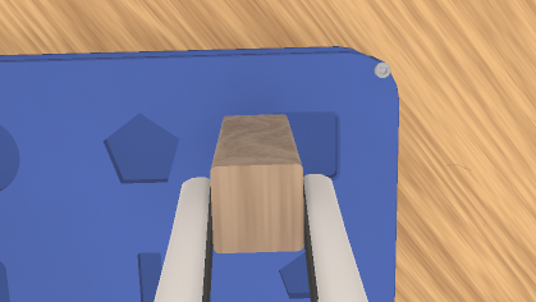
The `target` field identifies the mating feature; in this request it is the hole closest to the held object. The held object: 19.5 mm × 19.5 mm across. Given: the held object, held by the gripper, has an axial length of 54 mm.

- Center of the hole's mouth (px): (303, 147)
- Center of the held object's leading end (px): (255, 146)
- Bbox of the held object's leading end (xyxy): [222, 114, 288, 177]
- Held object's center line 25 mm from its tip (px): (256, 170)
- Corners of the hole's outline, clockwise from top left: (269, 115), (337, 113), (337, 178), (271, 180)
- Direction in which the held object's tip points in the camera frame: [-0.02, -0.20, 0.98]
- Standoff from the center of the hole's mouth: 0 mm
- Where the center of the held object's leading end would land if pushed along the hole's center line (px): (255, 146)
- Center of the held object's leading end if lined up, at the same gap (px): (303, 147)
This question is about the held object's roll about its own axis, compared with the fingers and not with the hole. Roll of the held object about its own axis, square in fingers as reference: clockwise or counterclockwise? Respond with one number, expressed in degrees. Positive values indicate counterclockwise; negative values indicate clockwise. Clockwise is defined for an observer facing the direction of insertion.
0
